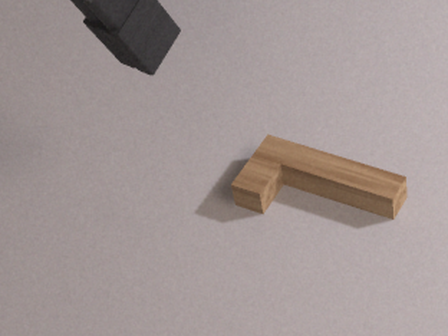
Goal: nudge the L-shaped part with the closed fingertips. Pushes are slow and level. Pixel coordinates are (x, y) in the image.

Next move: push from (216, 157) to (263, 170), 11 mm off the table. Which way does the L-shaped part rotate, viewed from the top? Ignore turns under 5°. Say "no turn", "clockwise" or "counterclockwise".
no turn
